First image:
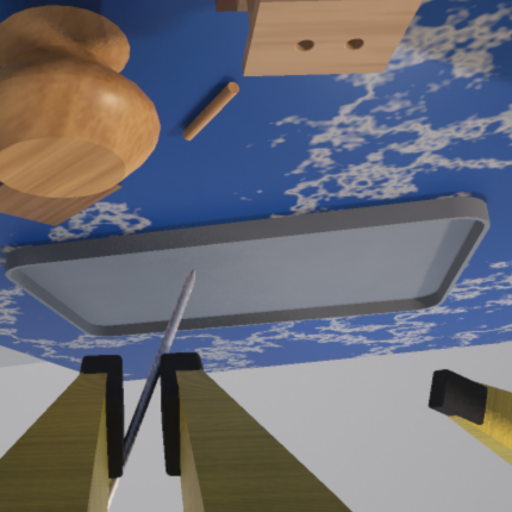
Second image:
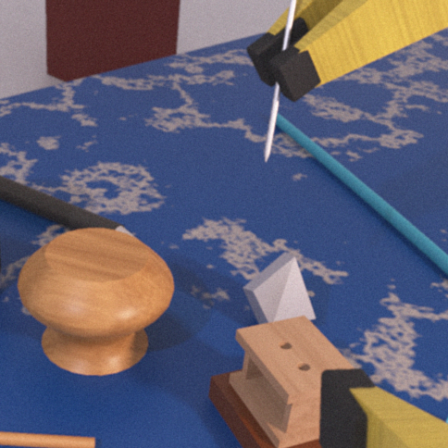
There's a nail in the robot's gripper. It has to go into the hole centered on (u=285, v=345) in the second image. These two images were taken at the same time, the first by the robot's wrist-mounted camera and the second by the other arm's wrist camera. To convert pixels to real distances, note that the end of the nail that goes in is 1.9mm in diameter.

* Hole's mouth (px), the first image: [304, 46]
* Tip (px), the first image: [194, 269]
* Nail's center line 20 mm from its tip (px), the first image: [163, 350]
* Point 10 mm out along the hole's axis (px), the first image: [309, 82]
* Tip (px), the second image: [265, 162]
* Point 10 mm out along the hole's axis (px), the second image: [289, 321]
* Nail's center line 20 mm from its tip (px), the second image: [276, 100]
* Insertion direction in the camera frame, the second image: [-0.05, 0.84, 0.54]
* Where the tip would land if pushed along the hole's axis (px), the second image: [245, 298]
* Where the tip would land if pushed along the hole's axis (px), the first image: [181, 48]
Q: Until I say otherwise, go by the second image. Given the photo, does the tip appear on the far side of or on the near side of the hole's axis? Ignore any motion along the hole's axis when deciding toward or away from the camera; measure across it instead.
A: Far side
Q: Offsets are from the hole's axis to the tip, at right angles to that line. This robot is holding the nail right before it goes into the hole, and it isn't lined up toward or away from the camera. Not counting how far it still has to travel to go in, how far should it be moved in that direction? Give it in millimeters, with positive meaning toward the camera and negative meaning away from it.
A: +23.6 mm
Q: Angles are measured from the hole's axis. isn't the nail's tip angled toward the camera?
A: yes
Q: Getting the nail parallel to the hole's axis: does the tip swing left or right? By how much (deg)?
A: 1 deg right
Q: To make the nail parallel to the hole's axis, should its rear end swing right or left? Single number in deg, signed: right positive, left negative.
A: -1
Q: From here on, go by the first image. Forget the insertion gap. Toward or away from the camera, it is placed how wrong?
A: Too much toward the camera
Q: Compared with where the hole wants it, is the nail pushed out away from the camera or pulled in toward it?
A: Pulled in
